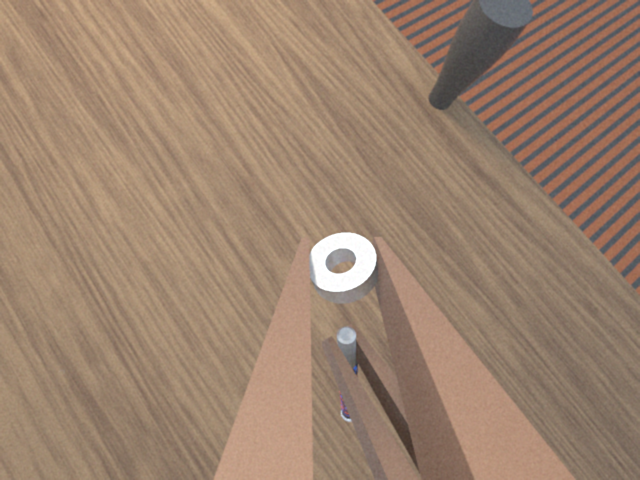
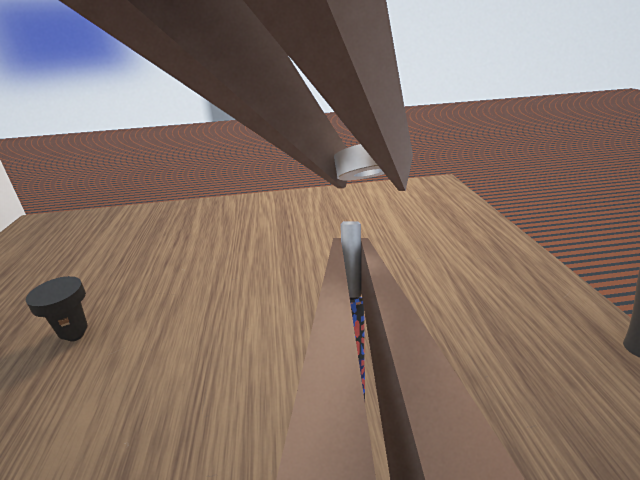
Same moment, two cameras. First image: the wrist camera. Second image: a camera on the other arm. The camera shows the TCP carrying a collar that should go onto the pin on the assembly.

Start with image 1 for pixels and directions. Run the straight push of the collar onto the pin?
No. Swing the collar's tail end 10° to the right, pivoting on its leading end. Move the collar 12.7 mm nearer to the camera. Then slide it straight on.
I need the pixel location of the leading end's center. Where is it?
(345, 274)
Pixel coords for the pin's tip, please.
(346, 333)
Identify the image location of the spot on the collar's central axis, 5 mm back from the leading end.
(342, 265)
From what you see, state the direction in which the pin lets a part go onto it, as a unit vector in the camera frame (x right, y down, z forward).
[0.07, 0.66, 0.75]
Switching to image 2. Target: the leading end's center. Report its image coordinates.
(368, 173)
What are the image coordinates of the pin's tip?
(350, 221)
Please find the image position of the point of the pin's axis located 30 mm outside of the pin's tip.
(349, 126)
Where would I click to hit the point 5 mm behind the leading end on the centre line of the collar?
(366, 158)
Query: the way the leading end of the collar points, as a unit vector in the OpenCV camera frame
[0.17, 0.98, -0.04]
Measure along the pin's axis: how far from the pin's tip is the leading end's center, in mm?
16.4 mm
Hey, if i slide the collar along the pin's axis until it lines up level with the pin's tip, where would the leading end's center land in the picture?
(369, 220)
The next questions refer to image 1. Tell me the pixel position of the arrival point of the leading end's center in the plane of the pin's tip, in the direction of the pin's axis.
(346, 300)
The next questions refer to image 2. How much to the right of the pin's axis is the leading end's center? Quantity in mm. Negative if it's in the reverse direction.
6.0
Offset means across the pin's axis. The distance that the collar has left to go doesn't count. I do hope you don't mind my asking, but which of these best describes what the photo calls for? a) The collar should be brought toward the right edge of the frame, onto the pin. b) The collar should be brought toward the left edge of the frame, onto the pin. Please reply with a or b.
b
